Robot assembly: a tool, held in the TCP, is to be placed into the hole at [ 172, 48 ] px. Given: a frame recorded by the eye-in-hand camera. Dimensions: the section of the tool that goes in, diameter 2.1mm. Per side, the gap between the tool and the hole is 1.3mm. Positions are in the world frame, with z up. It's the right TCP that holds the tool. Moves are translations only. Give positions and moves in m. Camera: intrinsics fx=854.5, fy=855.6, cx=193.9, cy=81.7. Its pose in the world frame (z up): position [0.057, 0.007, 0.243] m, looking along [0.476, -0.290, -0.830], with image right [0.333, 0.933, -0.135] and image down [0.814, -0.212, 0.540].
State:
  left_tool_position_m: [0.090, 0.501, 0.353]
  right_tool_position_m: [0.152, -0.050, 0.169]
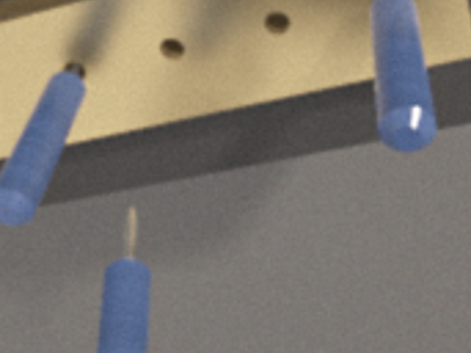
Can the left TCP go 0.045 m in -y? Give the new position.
[0.090, 0.456, 0.353]
